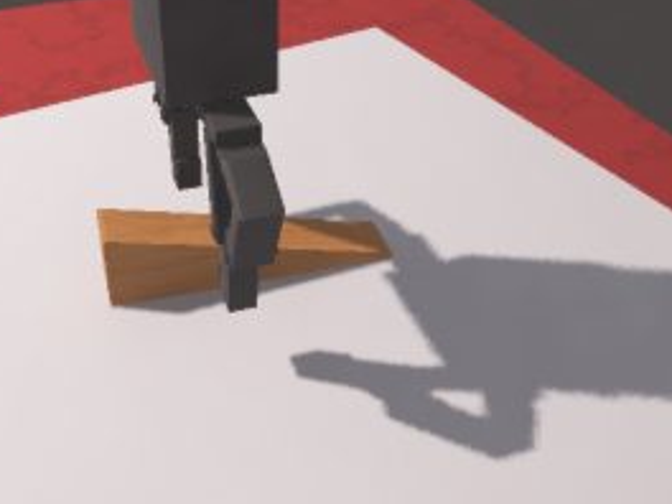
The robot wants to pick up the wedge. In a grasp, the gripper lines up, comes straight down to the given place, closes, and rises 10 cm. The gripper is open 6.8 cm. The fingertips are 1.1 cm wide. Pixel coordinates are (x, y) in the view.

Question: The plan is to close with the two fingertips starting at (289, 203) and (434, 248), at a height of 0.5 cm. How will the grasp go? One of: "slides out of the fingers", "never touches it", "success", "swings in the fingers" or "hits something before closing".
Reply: slides out of the fingers
